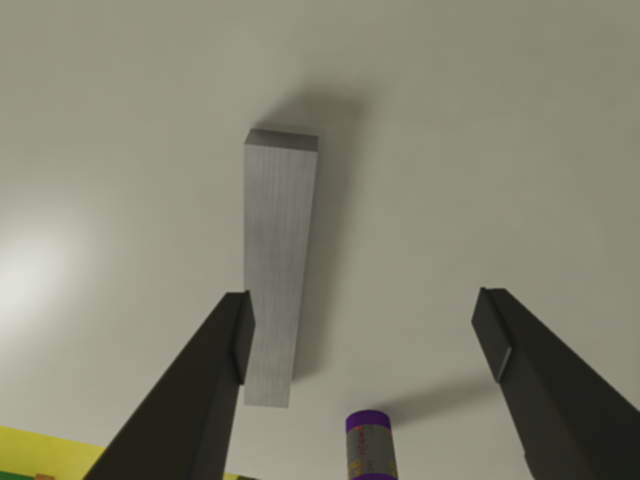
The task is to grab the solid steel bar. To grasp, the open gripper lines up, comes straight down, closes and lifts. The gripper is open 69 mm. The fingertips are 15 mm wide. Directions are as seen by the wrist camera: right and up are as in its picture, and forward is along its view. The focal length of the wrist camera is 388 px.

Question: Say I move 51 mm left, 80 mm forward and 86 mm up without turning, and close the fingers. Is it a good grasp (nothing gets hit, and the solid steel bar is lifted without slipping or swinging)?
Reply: No

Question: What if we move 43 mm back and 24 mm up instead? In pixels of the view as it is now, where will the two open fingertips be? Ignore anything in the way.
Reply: (216, 224) and (561, 217)

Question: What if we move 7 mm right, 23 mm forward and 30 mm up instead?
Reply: (282, 216) and (469, 213)

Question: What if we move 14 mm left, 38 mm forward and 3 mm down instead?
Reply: (234, 299) and (402, 296)

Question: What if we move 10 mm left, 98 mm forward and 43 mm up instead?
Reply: (265, 202) and (387, 199)

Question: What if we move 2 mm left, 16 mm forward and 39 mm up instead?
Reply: (255, 188) and (451, 184)

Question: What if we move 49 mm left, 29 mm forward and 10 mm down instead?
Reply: (141, 319) and (318, 317)

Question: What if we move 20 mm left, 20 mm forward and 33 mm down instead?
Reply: (206, 389) and (396, 387)

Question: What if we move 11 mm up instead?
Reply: (253, 273) and (475, 270)
